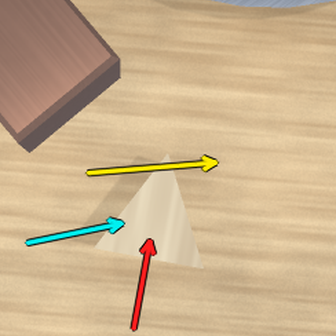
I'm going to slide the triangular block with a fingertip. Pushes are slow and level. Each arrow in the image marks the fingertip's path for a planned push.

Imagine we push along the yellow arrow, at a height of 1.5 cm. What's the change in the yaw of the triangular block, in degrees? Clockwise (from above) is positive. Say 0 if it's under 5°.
36
